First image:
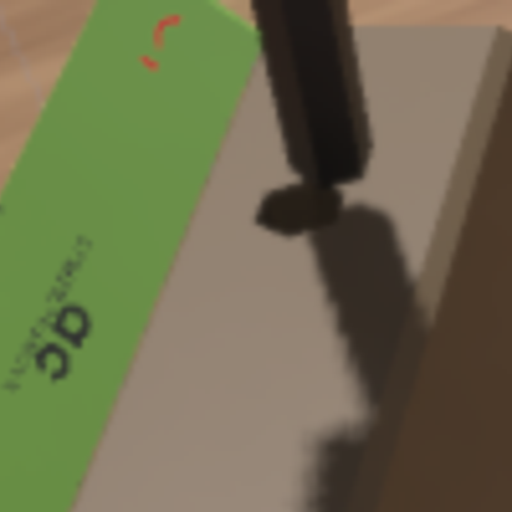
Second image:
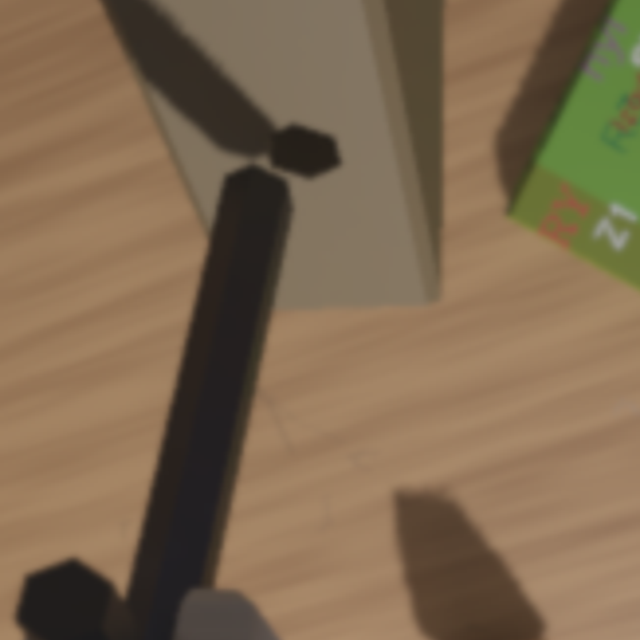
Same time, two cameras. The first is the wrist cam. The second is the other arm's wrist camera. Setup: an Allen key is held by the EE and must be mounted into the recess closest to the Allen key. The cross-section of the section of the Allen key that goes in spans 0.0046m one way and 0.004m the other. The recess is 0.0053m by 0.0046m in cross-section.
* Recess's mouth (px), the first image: (299, 208)
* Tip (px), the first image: (332, 162)
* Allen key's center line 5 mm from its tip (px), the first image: (314, 73)
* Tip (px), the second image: (260, 188)
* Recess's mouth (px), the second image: (302, 152)
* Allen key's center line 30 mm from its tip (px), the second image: (165, 615)
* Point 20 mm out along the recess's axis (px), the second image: (292, 449)
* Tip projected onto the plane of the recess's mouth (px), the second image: (261, 152)
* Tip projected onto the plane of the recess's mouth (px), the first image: (344, 210)

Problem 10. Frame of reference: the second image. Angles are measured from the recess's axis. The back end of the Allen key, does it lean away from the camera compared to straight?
No

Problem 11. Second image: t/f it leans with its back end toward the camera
true

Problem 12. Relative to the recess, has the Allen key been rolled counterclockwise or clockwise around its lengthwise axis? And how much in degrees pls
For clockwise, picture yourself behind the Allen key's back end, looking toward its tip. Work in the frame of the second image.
Clockwise, 2°

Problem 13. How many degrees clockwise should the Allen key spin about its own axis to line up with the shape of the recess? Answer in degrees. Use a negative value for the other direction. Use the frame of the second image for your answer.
-2
